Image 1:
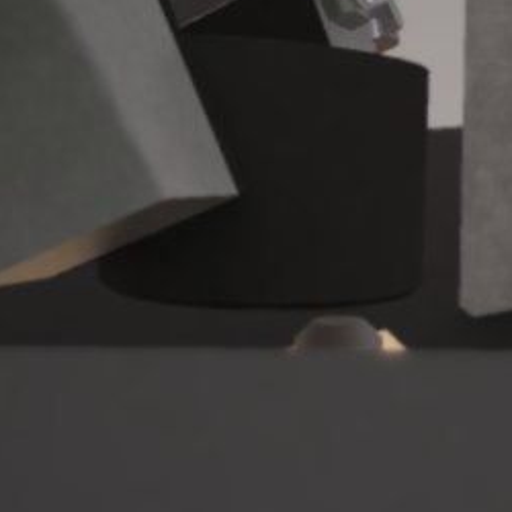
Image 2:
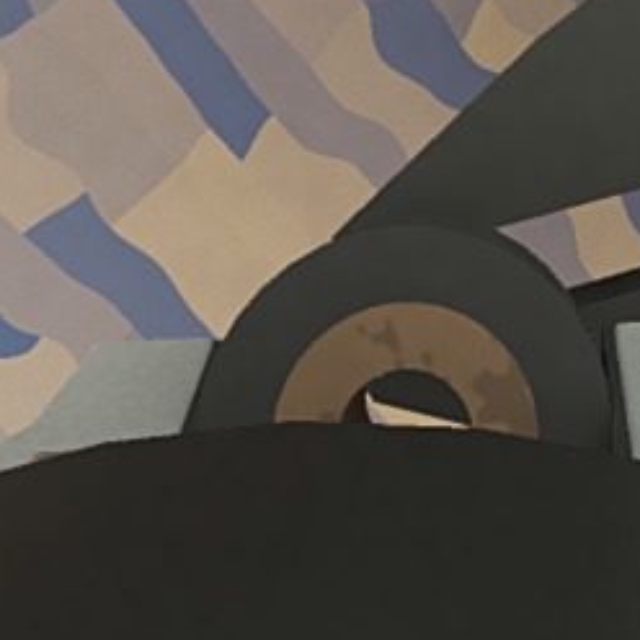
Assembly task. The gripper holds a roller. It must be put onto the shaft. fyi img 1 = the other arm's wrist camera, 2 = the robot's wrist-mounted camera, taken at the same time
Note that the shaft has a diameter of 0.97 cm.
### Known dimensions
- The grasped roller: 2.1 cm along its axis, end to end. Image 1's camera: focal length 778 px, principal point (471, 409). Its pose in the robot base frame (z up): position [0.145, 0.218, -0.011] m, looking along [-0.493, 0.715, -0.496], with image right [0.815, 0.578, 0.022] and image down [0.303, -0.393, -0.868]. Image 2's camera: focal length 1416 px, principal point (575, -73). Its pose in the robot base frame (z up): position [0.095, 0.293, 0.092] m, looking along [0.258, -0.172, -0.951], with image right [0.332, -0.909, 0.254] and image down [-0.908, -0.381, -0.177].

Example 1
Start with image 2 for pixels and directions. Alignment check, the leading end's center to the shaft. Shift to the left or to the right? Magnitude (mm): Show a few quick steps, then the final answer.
Leading end at (423, 392), shaft at (352, 332)
Gap along the axis ≈ 4.8 mm
Pushed straight on, it lands at (426, 381)
Its miss has a component of 74.2 px to the right
Scale that way ≈ 10.8 px/mm
Offset = 74.2 / 10.8 = 6.9 mm
Final answer: left, 6.9 mm

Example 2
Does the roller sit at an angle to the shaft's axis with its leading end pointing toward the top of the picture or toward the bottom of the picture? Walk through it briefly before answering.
Leading end at (423, 392)
10 mm back along its center line: (415, 412)
If it were straight, that would be at (415, 418)
The difference has a component of 5.4 px toward the top of the picture
At about 12.5 px/mm, that's 5.4 / 12.5 = 0.4 mm
Its back end leans asin(0.4 / 10) = 2° that way, so its leading end points toward the bottom of the picture
Final answer: down

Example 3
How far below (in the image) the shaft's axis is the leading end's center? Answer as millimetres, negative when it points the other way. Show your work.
Leading end at (423, 392), shaft at (352, 332)
Gap along the axis ≈ 4.8 mm
Pushed straight on, it lands at (426, 381)
Its miss has a component of 49.6 px toward the bottom of the picture
Scale that way ≈ 11.05 px/mm
Offset = 49.6 / 11.05 = 4.5 mm
Final answer: +4.5
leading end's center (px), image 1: (268, 283)
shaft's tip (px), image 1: (338, 320)
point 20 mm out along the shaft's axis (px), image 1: (330, 128)
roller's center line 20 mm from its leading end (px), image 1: (262, 71)
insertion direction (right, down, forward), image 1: [-0.01, 0.96, 0.29]
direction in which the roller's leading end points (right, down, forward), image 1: [-0.05, 0.95, 0.30]
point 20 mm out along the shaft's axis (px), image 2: (324, 375)
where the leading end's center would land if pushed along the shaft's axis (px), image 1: (271, 329)
